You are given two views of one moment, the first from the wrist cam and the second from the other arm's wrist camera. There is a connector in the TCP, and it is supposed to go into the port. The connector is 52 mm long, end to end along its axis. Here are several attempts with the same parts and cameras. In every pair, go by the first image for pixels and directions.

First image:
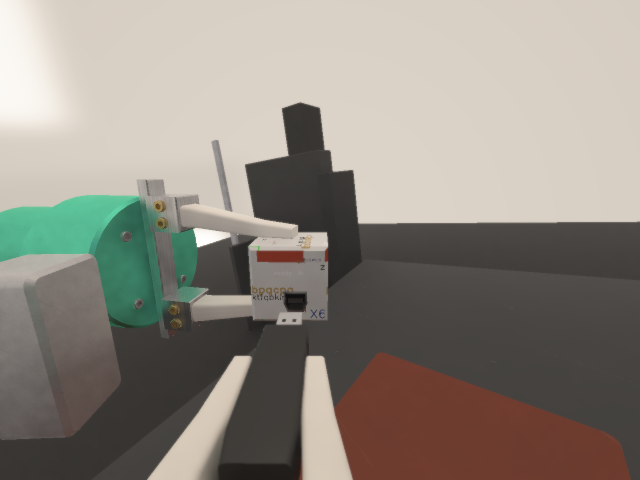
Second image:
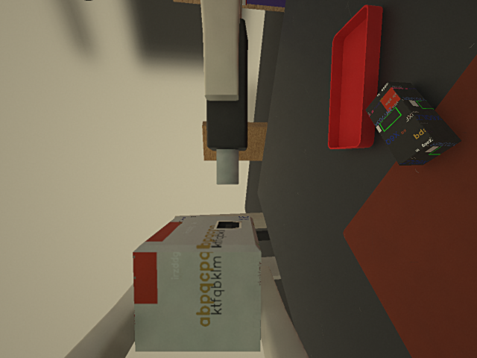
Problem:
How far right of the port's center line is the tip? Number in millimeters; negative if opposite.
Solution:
0.0

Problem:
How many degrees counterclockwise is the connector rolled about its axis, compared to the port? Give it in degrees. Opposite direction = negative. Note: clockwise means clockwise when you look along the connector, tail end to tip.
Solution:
0

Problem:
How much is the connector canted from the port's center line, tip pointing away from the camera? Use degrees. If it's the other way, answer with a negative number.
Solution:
0
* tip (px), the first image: x=291, y=321
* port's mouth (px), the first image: x=295, y=301
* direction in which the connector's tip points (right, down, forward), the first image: [0.00, -0.23, 0.97]
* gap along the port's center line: 14.7 mm

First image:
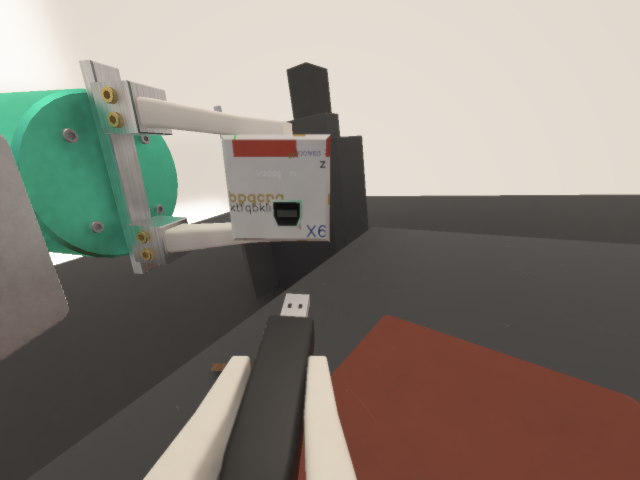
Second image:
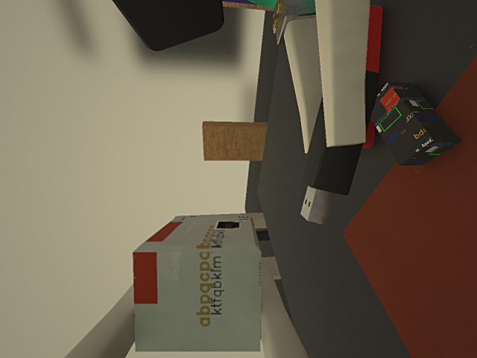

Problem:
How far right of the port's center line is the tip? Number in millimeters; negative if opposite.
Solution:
12.6

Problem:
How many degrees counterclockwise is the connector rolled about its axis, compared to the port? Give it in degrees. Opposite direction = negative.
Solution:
0

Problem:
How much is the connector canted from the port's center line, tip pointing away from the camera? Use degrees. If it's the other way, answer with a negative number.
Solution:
-13
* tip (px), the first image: x=298, y=301
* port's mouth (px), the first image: x=286, y=214
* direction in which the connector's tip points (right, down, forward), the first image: [0.08, -0.52, 0.85]
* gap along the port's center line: 1.1 mm

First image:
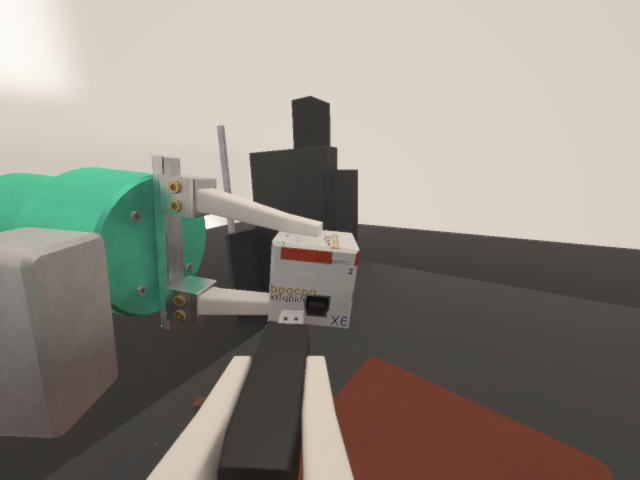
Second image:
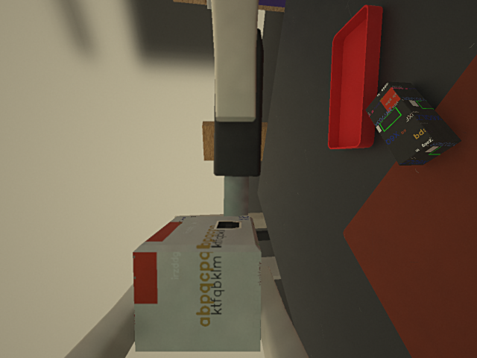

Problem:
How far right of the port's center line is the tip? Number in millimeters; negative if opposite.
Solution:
-8.1

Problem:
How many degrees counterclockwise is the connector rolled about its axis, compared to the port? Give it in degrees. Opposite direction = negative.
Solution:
4

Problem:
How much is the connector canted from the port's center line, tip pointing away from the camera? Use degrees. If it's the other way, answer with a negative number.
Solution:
-1
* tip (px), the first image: x=293, y=318
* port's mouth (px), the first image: x=316, y=305
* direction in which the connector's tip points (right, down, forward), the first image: [0.02, -0.26, 0.97]
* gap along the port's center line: 6.2 mm
